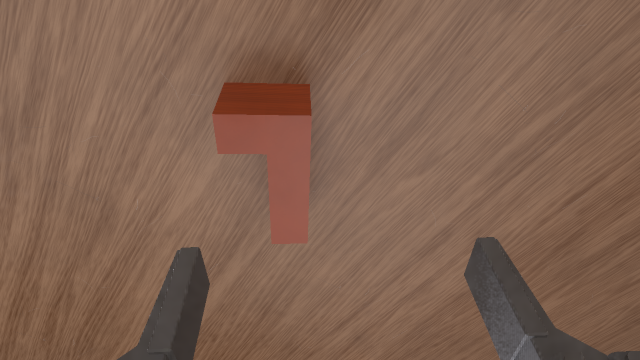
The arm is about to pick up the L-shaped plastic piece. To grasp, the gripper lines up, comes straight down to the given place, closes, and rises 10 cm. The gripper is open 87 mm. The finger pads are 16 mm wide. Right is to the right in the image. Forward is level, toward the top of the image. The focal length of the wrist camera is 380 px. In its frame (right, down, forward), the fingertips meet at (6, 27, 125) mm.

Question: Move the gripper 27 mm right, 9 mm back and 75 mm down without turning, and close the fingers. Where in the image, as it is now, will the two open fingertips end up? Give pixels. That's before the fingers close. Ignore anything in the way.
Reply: (292, 157) and (464, 153)

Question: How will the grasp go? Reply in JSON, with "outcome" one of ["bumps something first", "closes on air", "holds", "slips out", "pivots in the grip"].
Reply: {"outcome": "bumps something first"}

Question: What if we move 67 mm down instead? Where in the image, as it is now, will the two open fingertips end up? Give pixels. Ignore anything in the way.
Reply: (233, 153) and (418, 148)

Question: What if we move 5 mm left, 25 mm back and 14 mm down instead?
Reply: (210, 280) and (428, 272)

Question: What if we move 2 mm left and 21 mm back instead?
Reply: (210, 304) and (450, 295)

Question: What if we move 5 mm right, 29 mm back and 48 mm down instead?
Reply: (247, 227) and (429, 221)

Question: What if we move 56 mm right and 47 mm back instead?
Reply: (365, 338) and (574, 329)

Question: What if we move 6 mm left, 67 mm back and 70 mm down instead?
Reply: (240, 246) and (389, 241)

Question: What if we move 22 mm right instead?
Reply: (272, 263) and (532, 254)
